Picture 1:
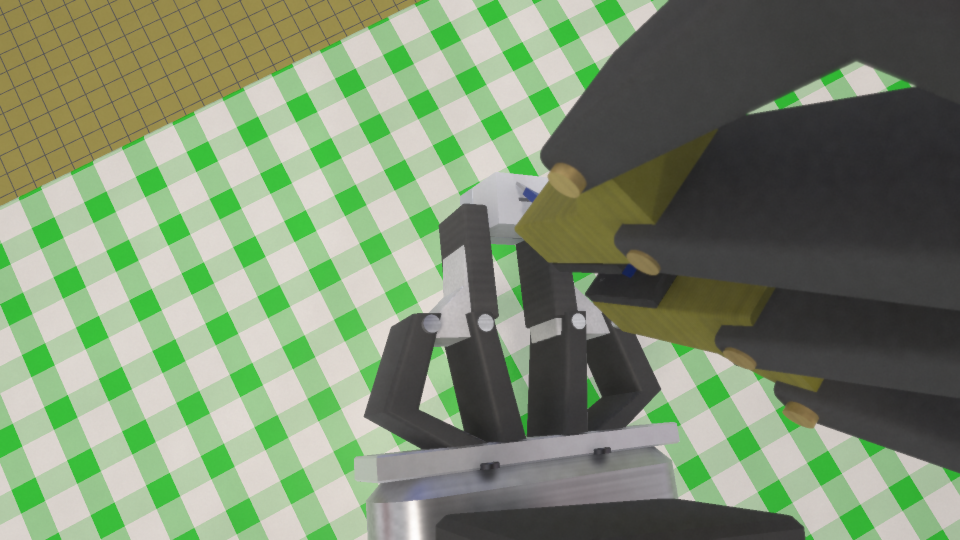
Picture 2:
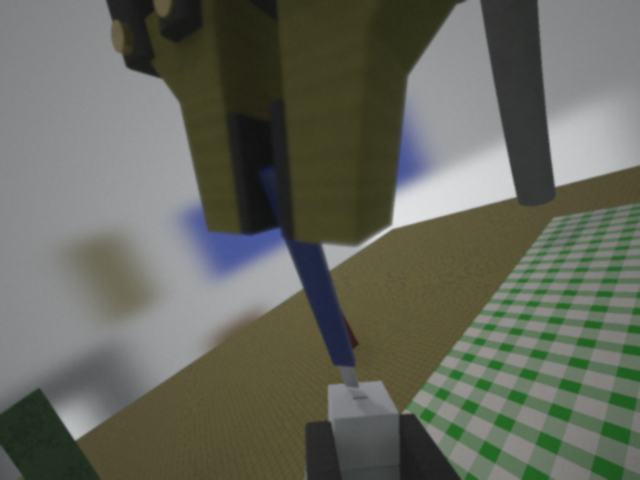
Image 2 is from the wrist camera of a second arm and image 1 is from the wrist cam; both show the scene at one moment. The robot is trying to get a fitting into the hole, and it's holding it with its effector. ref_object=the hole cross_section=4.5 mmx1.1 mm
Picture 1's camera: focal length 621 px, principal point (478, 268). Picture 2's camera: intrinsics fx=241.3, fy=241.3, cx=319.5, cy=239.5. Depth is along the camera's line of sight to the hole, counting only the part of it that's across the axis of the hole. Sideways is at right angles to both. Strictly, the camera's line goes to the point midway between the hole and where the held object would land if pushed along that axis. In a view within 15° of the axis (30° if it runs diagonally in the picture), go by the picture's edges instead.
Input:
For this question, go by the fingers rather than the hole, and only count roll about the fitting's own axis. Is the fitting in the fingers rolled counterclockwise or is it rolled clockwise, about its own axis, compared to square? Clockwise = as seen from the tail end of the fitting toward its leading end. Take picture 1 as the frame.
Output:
Counterclockwise
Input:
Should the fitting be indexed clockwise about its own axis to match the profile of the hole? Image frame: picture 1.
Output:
No
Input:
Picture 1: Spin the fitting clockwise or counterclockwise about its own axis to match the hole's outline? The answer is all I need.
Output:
Counterclockwise
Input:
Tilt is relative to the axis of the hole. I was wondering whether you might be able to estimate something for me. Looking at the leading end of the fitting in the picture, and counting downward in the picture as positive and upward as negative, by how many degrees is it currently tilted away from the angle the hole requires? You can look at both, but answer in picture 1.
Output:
-16.9°
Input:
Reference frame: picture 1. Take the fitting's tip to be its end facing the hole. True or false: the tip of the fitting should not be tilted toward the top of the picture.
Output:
True
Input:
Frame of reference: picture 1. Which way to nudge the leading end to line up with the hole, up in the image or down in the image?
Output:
Down
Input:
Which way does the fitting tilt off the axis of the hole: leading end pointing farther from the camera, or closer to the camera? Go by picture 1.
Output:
Farther
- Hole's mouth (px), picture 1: (525, 199)
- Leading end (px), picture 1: (522, 185)
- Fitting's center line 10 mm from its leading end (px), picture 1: (531, 193)
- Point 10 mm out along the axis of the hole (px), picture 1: (545, 189)
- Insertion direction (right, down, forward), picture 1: [-0.44, 0.19, 0.88]
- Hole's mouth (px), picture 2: (360, 397)
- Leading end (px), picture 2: (352, 385)
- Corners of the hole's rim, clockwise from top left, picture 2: (352, 397), (367, 396), (368, 398), (353, 399)
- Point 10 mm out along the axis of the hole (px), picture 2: (359, 365)
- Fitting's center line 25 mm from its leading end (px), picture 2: (336, 338)
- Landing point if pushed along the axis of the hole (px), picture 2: (352, 390)
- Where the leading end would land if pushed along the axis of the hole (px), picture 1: (519, 187)
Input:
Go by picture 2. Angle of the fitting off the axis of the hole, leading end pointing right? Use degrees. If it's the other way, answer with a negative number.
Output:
+8.7
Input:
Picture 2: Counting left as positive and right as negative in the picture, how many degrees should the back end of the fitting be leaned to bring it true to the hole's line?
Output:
-8.7°
